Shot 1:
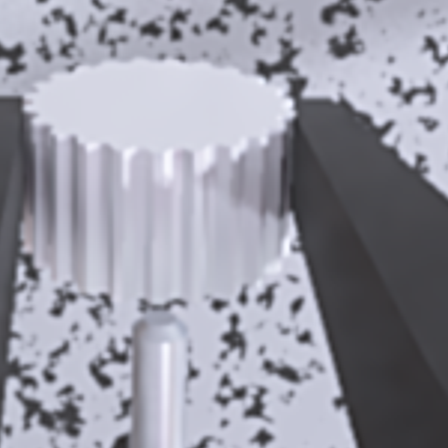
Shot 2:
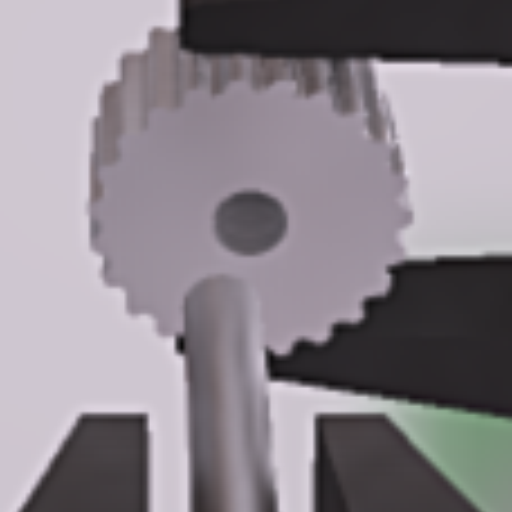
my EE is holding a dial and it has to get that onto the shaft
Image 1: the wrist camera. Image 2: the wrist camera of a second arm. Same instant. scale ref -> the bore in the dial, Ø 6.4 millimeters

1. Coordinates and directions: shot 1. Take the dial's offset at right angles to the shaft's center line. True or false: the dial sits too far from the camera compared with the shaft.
False
